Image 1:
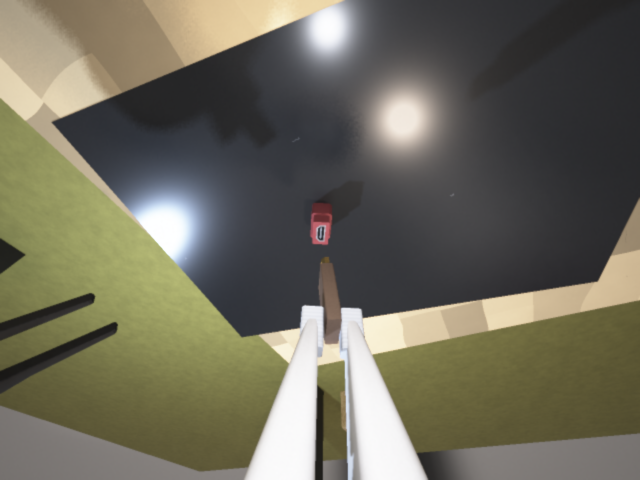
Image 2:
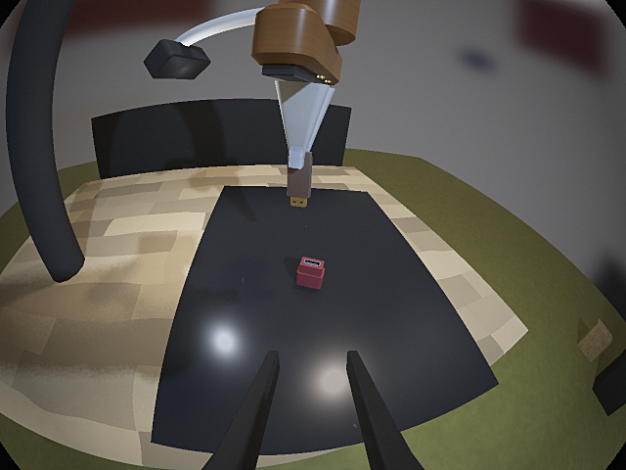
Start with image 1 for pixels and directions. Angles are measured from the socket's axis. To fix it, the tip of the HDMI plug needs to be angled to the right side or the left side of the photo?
It needs to be angled to the right side.
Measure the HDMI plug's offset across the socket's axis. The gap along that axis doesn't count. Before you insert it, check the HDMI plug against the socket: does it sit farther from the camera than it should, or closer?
Closer
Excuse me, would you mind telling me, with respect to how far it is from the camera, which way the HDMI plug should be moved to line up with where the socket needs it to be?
Farther from the camera
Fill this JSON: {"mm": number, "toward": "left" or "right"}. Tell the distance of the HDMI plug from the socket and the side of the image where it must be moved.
{"mm": 3.0, "toward": "left"}
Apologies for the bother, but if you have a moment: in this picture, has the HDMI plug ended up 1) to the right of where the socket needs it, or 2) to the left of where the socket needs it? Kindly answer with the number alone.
1
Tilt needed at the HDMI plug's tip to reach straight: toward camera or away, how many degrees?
Toward, 5°
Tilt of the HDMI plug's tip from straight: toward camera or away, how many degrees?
Away, 5°
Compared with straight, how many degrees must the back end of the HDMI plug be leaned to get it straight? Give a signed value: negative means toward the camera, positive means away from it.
+5°
